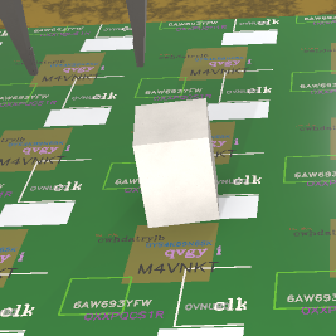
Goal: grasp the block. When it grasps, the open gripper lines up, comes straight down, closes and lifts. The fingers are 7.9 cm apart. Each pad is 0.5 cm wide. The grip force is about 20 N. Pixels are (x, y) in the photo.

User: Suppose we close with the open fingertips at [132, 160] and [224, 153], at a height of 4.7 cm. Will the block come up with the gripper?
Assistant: Yes
